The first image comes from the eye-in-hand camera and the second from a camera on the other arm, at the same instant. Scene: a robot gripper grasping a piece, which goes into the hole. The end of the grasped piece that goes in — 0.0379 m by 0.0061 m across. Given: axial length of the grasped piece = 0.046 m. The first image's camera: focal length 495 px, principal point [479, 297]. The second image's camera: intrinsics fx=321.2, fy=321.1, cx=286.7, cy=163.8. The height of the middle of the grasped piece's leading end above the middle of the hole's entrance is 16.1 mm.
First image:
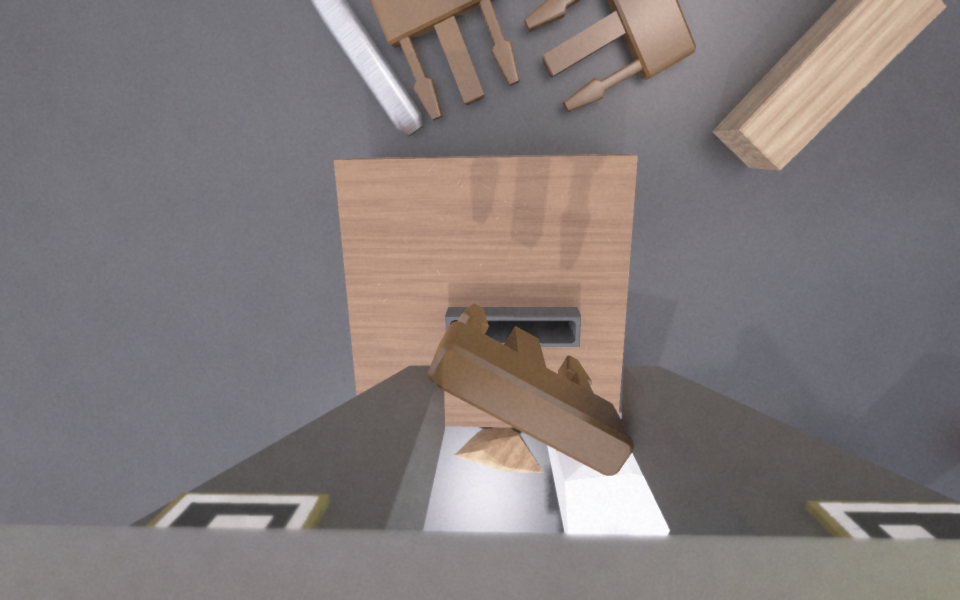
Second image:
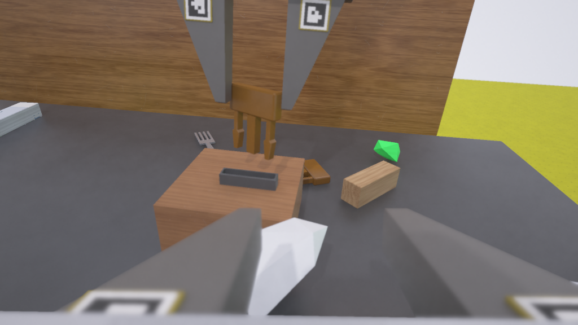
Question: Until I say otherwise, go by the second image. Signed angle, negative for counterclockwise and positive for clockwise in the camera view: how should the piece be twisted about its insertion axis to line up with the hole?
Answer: -29°

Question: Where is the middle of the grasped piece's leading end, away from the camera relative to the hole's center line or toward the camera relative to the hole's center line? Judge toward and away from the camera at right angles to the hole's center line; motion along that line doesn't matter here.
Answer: away

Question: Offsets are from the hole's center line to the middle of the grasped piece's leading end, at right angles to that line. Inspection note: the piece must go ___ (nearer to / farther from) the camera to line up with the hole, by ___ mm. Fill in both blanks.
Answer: Nearer to, 2.6 mm

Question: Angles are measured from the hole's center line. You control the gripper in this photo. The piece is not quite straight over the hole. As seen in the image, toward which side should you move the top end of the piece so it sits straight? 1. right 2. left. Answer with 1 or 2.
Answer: 2

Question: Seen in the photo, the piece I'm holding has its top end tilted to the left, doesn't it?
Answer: No

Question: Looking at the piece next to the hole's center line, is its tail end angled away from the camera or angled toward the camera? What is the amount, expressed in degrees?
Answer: 4° away

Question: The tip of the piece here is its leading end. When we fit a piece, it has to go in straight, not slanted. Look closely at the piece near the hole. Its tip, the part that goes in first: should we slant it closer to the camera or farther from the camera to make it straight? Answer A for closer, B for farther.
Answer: B

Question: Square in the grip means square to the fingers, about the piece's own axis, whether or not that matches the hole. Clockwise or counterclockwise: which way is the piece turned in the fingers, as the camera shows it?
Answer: clockwise

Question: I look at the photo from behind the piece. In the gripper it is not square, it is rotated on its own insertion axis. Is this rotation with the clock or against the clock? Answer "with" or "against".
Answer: with

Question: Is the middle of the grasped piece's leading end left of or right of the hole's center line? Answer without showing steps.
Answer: right

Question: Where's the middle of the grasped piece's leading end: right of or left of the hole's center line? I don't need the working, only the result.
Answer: right
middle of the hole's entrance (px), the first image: [512, 331]
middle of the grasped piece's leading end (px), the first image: [521, 341]
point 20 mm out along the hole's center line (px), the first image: [513, 357]
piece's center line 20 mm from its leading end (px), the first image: [524, 365]
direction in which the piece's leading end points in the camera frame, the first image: [0.04, -0.21, 0.98]
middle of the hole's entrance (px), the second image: [248, 173]
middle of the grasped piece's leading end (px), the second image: [253, 152]
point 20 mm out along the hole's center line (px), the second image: [248, 149]
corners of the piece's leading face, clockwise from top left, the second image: [233, 147], [239, 145], [273, 158], [268, 160]
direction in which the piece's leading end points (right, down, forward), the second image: [-0.08, 0.92, 0.39]
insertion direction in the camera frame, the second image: [-0.04, 0.88, 0.47]
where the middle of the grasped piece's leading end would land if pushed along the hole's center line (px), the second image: [253, 171]
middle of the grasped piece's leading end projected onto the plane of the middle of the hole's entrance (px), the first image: [520, 321]

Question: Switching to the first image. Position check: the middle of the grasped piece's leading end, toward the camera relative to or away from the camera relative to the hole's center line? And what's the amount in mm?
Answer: 3.2 mm toward

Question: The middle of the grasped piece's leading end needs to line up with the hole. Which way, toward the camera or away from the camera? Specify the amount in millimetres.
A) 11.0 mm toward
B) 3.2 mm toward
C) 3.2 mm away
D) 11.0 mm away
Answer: C

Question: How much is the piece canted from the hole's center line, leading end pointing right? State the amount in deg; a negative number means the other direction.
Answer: -1

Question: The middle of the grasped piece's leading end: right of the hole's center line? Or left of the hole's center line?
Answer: right

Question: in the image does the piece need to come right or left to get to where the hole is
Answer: left
